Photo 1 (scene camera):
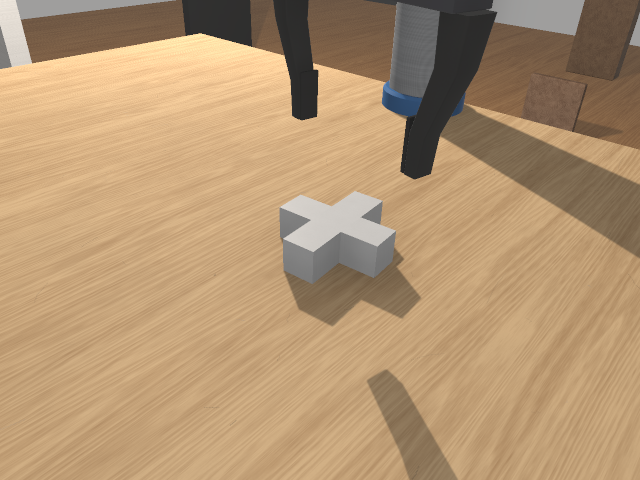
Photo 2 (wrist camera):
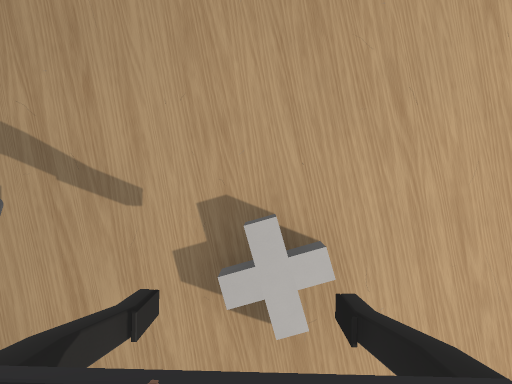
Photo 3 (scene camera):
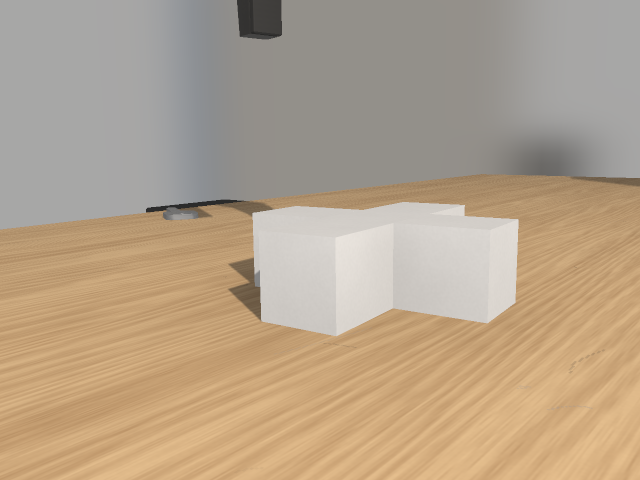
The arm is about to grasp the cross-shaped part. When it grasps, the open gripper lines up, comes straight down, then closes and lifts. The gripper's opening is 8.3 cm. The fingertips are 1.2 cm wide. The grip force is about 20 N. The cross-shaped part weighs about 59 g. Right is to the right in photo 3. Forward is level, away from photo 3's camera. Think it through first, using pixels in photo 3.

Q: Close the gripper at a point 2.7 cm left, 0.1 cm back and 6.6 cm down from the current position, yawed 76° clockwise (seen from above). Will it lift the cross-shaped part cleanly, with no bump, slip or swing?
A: Open fingertips: (152, 259) and (339, 222)
Their height above the table: 1.5 cm
Way in: clear.
The fingers overlap it by 0.8 cm from their tips.
Width at the pads: 2.3 cm
Once gripped, the pads press on it about 5° from head-on.
Weight: about 59 g
Center of mass: (376, 255), 3.5 cm horizontally from the middle of where it's gripped
The pads can hold that.
Answer: Yes
